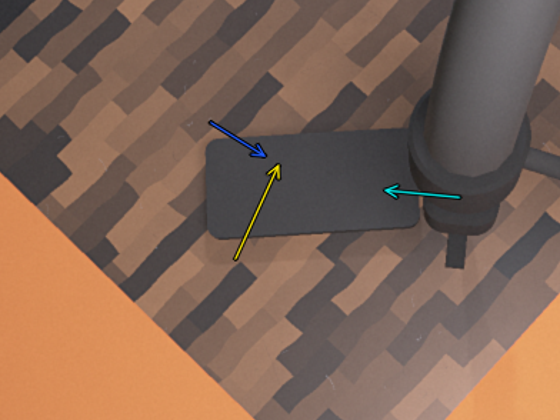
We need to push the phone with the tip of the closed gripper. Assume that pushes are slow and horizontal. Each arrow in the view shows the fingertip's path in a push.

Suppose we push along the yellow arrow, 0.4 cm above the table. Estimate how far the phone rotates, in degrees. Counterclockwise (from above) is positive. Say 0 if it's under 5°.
-33
